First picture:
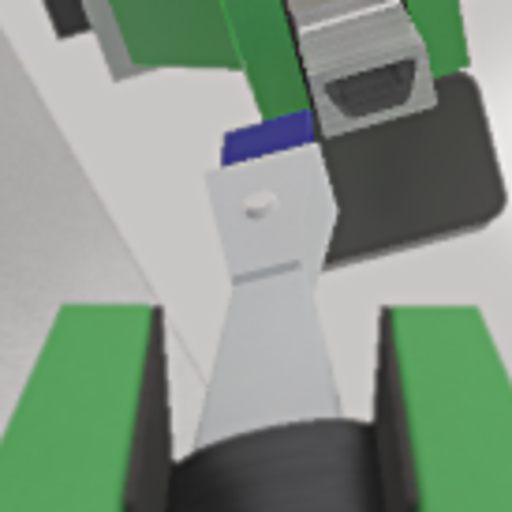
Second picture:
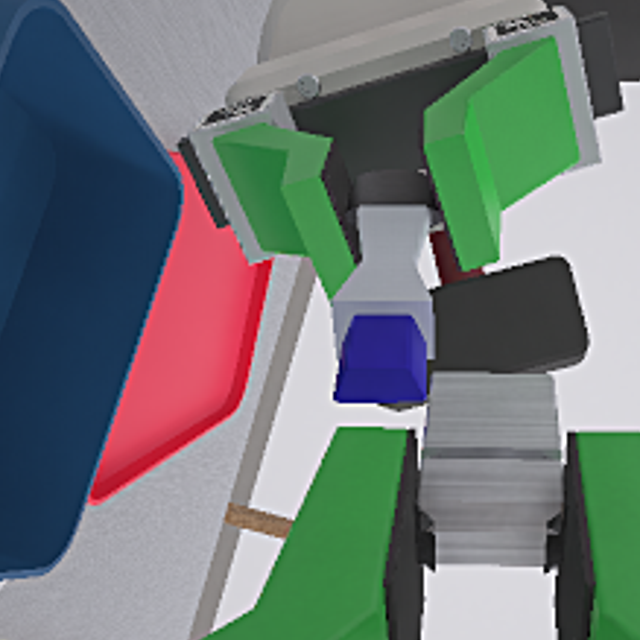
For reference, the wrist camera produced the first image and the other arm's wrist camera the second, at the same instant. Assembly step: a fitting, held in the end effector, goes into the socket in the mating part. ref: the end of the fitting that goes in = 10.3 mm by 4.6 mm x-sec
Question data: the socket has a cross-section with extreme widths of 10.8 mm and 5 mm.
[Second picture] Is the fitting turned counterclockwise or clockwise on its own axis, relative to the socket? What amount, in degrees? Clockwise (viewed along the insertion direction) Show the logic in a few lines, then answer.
Across its tip, its midline runs from [334, 386] to [423, 385]
Matched to the socket, that would run from [334, 386] to [423, 384]
So it's rolled about 1° counterclockwise
So: 1 deg counterclockwise
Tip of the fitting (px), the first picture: [271, 137]
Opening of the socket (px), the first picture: [373, 91]
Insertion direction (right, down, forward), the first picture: [-0.11, -0.58, 0.81]
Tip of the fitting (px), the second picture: [379, 385]
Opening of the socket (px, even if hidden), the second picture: [492, 403]
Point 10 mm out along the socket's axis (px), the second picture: [493, 359]
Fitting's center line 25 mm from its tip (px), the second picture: [387, 290]
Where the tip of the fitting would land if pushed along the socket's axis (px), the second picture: [378, 388]
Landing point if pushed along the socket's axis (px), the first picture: [271, 136]
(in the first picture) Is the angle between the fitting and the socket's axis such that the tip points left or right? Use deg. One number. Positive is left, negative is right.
-4
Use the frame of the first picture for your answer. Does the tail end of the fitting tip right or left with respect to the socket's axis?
Left
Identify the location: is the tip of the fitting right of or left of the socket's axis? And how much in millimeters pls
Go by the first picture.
12.4 mm left
